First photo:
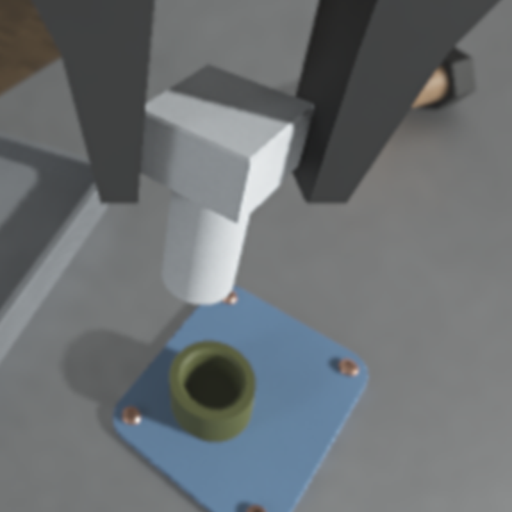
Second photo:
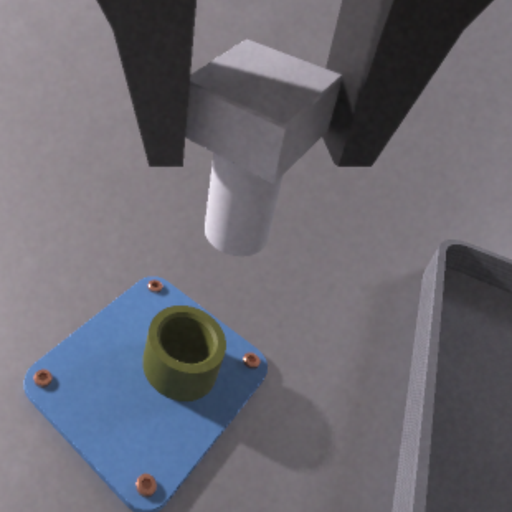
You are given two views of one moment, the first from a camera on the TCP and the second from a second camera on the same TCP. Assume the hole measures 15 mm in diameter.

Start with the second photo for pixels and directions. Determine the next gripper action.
Tilt the held shaft's tail end 5 degrees right and 7 degrees farther from the camera, pivoting on its bottom. Shift the held shaft 4.6 mm left. Then slide it straight in.

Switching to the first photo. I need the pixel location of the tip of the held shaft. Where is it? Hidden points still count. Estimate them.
(195, 282)

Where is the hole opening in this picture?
(212, 378)

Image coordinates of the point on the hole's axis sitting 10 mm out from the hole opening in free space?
(213, 358)

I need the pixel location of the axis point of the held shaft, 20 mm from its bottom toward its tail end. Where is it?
(208, 212)

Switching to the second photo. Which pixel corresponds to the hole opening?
(187, 337)

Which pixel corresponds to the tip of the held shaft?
(235, 237)

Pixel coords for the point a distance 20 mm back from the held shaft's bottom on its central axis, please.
(246, 173)

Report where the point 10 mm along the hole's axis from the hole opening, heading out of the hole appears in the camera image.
(193, 313)

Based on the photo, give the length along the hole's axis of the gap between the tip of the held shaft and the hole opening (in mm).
39.4

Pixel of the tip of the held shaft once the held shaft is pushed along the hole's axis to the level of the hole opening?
(203, 342)

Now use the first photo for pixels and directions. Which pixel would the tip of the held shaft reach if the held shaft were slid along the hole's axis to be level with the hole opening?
(193, 374)
